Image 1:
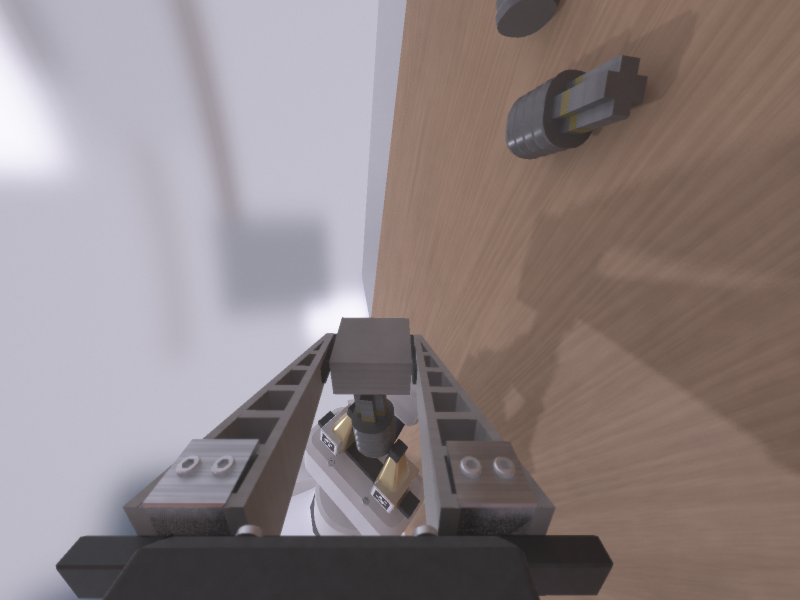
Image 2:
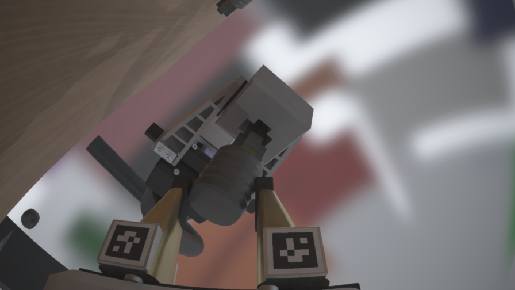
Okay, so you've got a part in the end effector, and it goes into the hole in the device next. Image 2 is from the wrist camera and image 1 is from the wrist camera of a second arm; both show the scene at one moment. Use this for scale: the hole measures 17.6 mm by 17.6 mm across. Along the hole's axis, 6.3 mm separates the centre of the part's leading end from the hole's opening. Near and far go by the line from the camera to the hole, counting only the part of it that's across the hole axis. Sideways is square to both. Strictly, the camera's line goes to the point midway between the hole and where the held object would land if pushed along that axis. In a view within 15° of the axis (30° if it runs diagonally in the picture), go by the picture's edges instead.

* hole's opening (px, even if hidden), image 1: (371, 377)
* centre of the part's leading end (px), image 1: (369, 388)
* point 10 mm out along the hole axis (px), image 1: (371, 390)
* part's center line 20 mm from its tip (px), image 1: (372, 413)
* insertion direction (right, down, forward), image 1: [0.03, -0.85, -0.52]
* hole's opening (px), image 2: (255, 133)
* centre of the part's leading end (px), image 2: (250, 144)
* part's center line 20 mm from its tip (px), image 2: (236, 167)
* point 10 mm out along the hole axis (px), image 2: (250, 144)
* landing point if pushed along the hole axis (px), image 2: (254, 137)
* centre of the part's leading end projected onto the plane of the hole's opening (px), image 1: (369, 380)

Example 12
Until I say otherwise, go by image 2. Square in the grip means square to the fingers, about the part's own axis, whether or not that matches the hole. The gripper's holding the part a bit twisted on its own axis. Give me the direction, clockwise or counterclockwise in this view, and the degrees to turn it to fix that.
Counterclockwise, 28°

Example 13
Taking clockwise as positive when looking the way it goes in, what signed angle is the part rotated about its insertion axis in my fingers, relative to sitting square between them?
28°

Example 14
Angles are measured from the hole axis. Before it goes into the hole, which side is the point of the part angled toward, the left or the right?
It's angled toward the right.

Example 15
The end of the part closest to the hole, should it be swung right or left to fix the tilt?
It should be swung left.

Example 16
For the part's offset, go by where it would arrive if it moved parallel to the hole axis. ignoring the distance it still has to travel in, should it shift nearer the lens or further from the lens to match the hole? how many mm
nearer the lens, 2.7 mm

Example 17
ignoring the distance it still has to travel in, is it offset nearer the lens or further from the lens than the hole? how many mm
further from the lens, 2.7 mm

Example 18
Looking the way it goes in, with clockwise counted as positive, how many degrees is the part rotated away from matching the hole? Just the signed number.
-11

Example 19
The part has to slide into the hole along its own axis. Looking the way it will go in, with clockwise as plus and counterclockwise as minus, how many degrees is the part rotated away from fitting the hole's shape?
-11°

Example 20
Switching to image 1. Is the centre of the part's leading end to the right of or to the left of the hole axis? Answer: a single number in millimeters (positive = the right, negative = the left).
-1.4

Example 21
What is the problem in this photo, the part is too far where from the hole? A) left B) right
A
